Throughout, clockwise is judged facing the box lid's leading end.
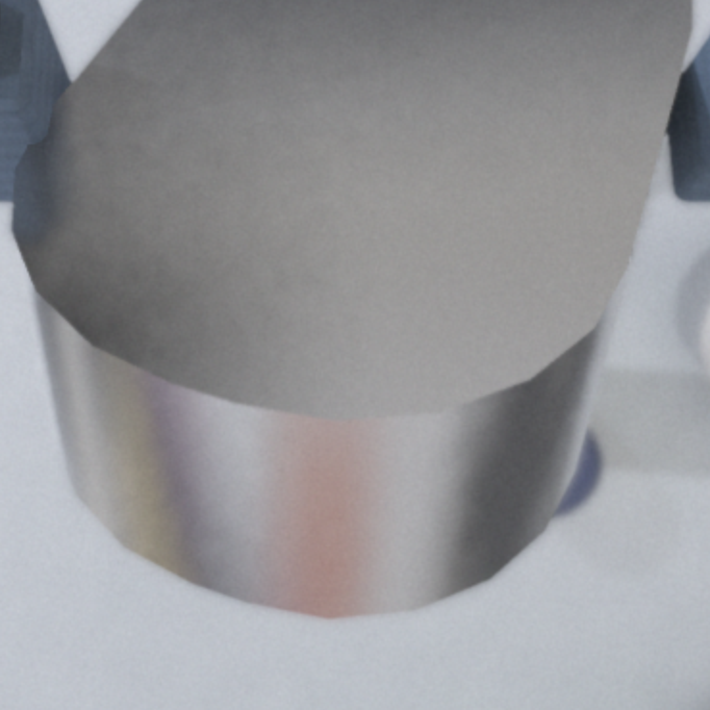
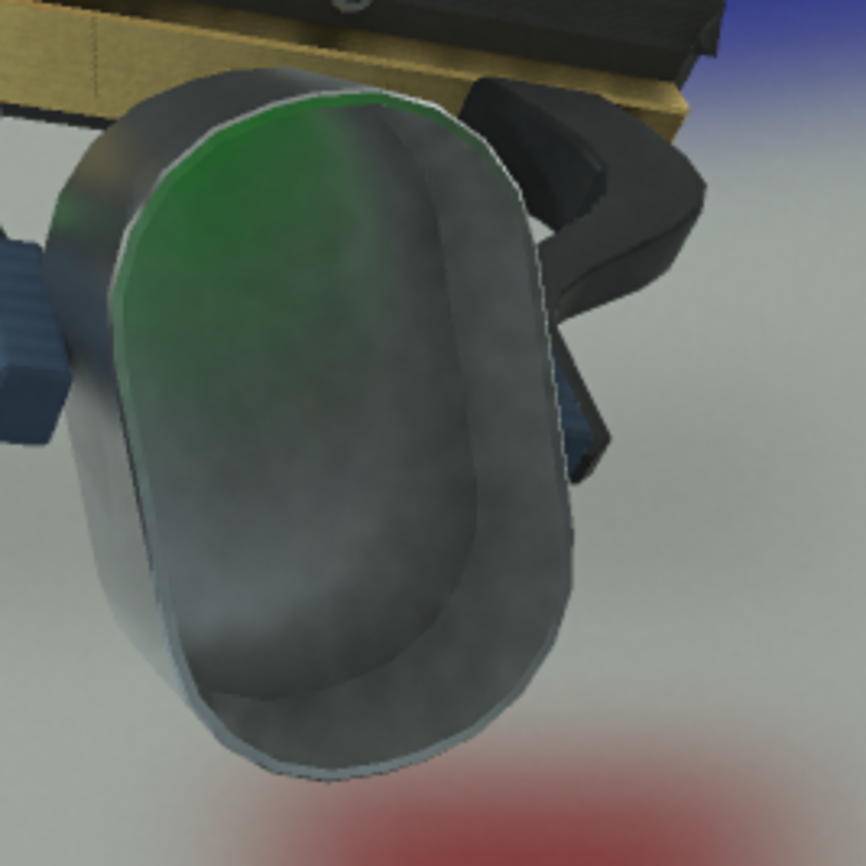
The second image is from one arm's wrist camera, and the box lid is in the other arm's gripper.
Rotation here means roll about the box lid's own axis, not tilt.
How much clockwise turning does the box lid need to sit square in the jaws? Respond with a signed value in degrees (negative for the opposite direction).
+21.2
